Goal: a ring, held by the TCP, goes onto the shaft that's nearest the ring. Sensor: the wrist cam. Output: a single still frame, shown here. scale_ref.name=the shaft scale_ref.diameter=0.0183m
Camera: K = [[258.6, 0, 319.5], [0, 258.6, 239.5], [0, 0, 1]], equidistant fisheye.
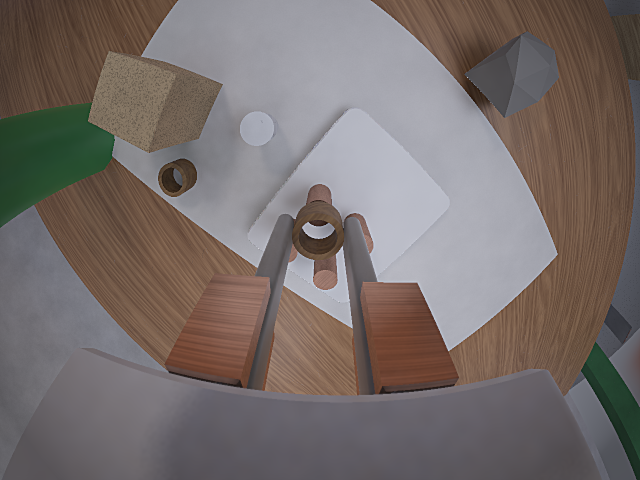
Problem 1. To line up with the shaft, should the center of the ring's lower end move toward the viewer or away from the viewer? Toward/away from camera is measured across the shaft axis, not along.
toward
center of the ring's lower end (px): x=318, y=223
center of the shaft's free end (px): x=318, y=213
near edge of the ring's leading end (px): x=319, y=201
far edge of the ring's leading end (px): x=317, y=243
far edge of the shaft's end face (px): x=317, y=226
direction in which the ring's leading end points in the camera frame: [0.01, -0.46, 0.89]
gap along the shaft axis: 3.8 mm
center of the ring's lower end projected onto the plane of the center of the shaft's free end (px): x=318, y=221
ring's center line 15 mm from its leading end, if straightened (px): x=318, y=233
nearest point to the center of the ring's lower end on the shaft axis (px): x=318, y=215
